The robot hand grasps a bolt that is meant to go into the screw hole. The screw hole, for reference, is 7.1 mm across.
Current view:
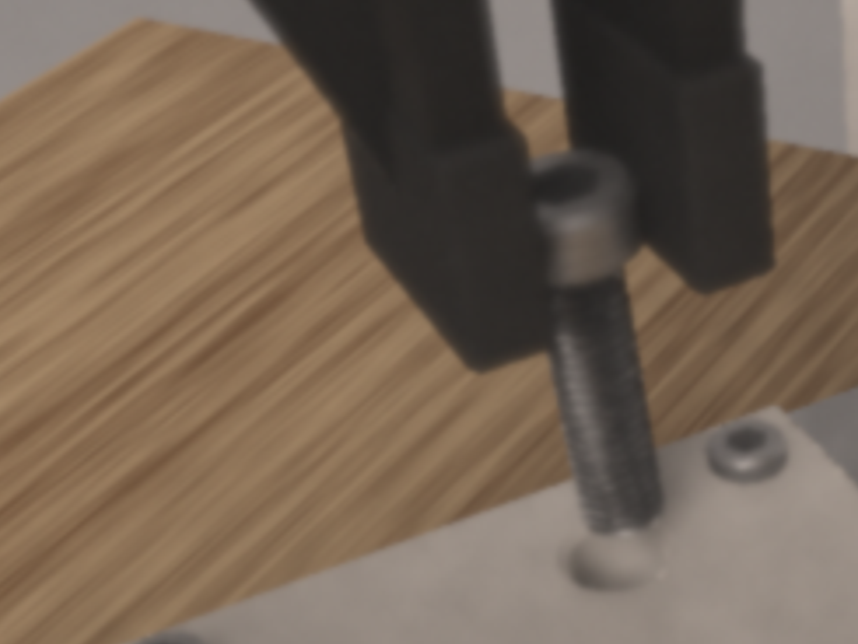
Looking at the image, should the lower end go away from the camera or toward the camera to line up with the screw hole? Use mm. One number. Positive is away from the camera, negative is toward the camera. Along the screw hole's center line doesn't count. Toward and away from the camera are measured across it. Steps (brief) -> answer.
Lower end at x=623, y=512, screw hole at x=616, y=551
Gap along the axis ≈ 2.3 mm
Pushed straight in, it lands at x=626, y=538
Its miss has a component of 12.1 px away from the camera
Scale that way ≈ 9.06 px/mm
Offset = 12.1 / 9.06 = 1.3 mm
So: -1.3
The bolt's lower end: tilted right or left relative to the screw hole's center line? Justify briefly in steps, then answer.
Lower end at x=623, y=512
20 mm back along its center line: x=576, y=268
If it were straight, that would be at x=591, y=263
The difference has a component of 15.1 px left
At about 15.98 px/mm, that's 15.1 / 15.98 = 0.9 mm
Its top leans asin(0.9 / 20) = 3° that way, so its lower end points right
So: Right
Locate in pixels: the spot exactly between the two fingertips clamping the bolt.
x=565, y=258
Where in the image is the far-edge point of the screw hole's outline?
x=612, y=520
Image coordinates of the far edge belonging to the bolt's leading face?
x=619, y=486
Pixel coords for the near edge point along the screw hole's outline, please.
x=620, y=584
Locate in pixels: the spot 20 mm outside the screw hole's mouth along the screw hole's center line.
x=584, y=307
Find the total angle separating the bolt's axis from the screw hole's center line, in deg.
3°
